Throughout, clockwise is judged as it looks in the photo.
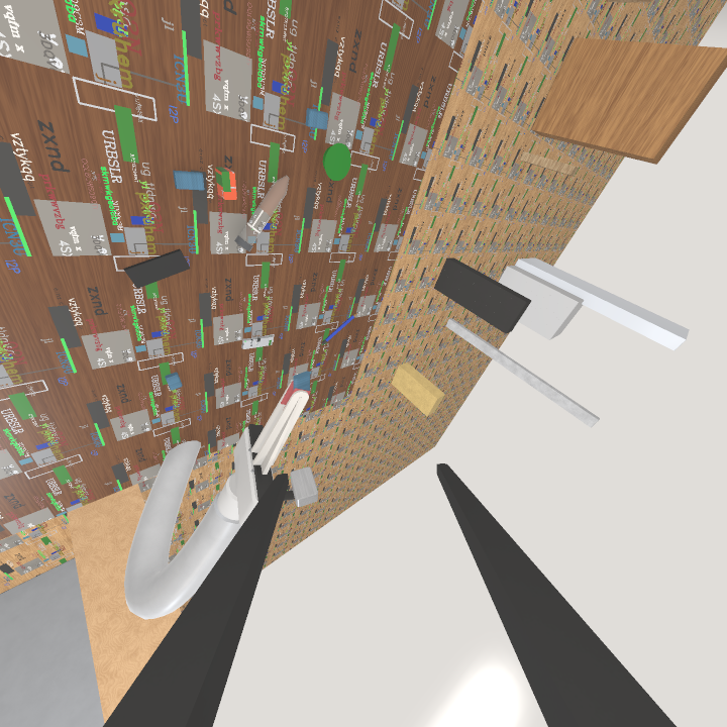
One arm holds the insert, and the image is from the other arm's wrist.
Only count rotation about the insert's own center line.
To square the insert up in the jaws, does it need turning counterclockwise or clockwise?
clockwise
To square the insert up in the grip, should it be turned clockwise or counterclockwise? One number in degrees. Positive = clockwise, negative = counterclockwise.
19
